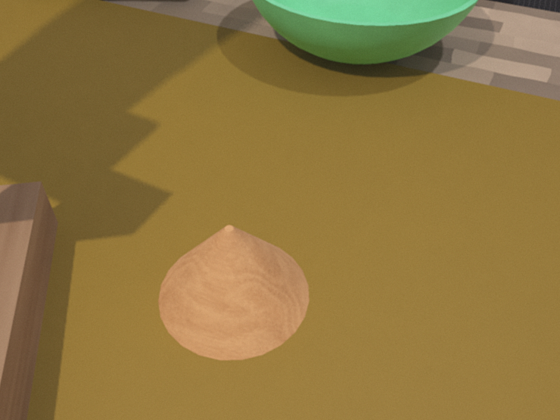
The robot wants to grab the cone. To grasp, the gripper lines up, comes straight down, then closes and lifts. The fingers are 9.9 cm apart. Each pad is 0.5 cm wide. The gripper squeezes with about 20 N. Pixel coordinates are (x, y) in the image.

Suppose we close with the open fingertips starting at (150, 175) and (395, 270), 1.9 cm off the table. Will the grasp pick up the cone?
No
